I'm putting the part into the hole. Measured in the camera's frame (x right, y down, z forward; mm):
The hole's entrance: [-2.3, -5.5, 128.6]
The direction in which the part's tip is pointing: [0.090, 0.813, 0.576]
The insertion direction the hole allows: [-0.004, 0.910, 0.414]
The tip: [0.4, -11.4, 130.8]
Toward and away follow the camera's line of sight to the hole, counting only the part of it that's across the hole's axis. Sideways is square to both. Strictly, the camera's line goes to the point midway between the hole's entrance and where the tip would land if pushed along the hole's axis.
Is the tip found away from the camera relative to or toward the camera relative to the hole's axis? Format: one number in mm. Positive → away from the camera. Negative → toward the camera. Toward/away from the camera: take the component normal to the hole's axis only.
4.4
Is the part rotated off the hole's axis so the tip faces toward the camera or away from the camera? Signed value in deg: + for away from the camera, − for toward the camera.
11
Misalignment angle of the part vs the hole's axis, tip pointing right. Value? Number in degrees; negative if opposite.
5
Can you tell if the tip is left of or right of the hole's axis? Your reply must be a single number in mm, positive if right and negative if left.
2.7
